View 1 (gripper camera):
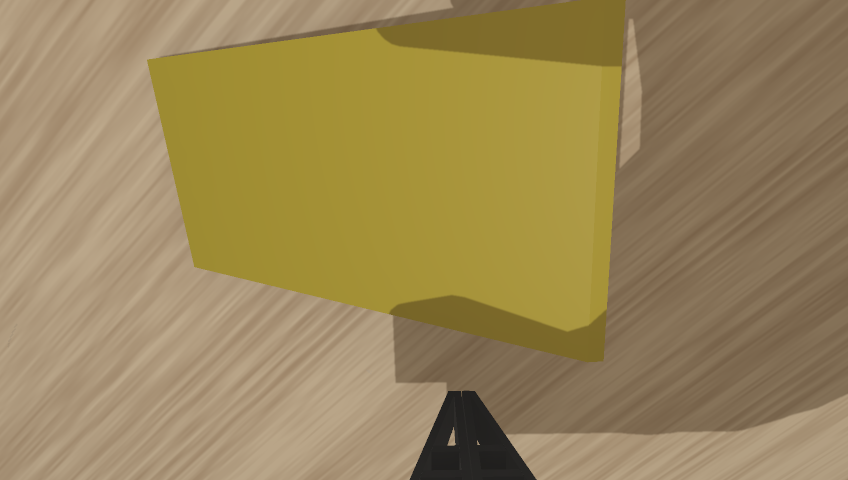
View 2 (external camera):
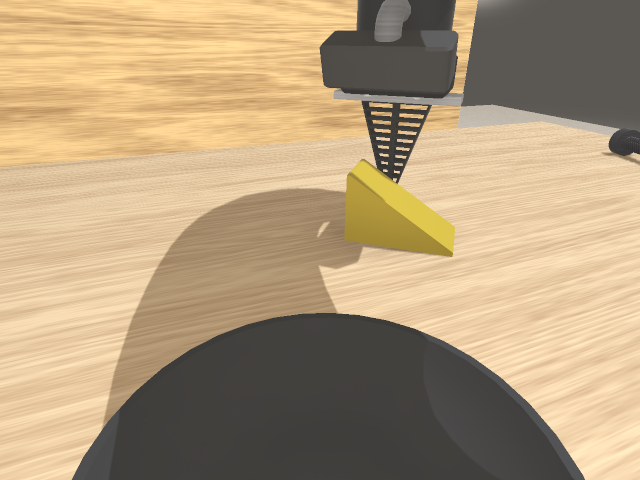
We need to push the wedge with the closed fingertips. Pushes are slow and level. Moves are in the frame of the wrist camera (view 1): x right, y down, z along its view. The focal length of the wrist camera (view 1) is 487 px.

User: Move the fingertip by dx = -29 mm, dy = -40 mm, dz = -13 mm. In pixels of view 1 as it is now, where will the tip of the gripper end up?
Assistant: (315, 226)

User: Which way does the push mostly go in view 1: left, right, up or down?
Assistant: up

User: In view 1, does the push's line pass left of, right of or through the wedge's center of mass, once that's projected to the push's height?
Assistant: Left of it

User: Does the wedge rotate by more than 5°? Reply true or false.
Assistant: true
